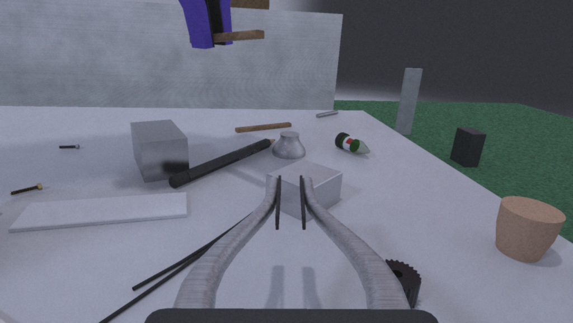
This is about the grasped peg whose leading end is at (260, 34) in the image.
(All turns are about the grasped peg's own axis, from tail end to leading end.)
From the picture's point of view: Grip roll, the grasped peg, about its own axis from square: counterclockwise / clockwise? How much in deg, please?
11° clockwise
